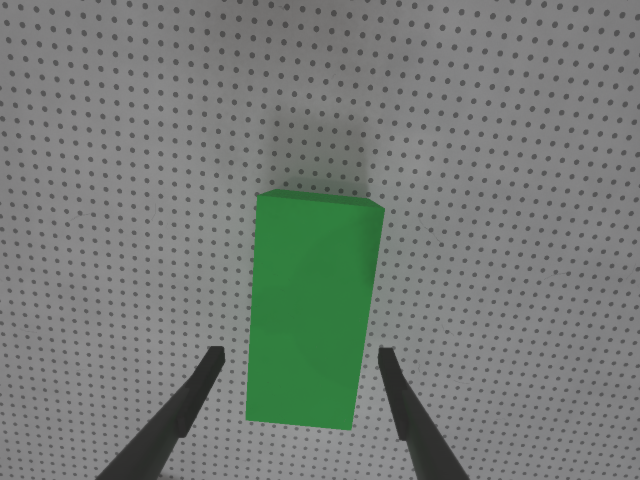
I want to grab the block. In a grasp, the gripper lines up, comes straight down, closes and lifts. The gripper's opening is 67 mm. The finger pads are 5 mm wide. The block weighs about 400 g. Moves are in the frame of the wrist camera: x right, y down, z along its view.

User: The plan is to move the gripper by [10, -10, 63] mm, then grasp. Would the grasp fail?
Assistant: Yes

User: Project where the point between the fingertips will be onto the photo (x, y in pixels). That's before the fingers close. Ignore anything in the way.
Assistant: [323, 301]

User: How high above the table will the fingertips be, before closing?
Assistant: 19 mm

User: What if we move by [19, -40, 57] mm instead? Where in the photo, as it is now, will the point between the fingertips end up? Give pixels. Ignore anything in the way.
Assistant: [337, 256]

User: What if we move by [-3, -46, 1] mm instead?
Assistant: [293, 249]
